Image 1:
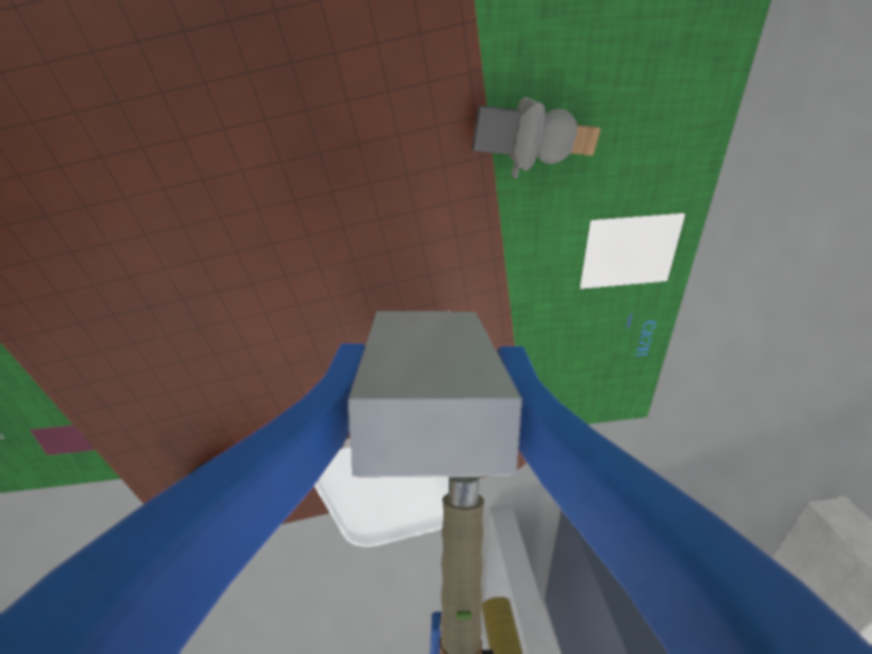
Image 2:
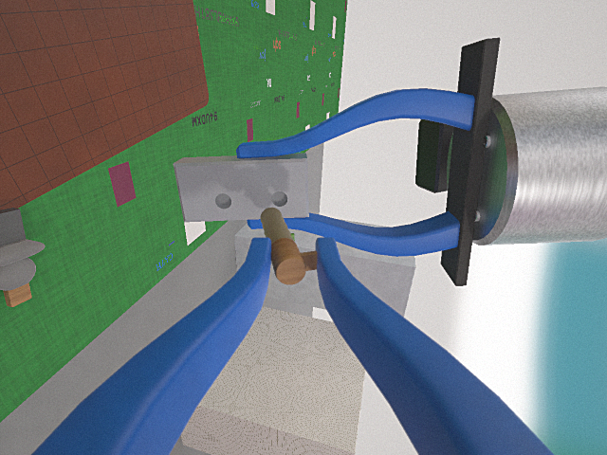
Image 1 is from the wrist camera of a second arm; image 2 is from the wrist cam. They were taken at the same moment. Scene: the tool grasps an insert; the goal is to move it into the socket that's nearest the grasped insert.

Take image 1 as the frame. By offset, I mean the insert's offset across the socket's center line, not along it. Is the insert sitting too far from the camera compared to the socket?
Yes

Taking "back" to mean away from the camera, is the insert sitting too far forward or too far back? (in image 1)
too far back

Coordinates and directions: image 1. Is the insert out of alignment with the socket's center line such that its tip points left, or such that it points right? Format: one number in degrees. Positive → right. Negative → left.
-1

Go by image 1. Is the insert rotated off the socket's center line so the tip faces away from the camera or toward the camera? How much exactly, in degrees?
Away, 11 deg

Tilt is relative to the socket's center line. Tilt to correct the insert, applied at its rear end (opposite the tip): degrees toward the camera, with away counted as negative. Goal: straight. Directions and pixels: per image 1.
-11°
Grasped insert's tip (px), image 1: (463, 477)
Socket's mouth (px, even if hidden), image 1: (451, 441)
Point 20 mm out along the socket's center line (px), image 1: (449, 523)
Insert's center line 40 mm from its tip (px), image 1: (460, 645)
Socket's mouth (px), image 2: (279, 199)
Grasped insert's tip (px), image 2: (269, 213)
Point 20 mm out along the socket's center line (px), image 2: (277, 213)
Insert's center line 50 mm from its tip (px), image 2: (289, 265)
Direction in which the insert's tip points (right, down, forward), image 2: [-0.22, -0.37, 0.91]
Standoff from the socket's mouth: 11.3 mm
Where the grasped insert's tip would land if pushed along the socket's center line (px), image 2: (271, 205)
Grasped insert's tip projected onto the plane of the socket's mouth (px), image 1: (465, 431)
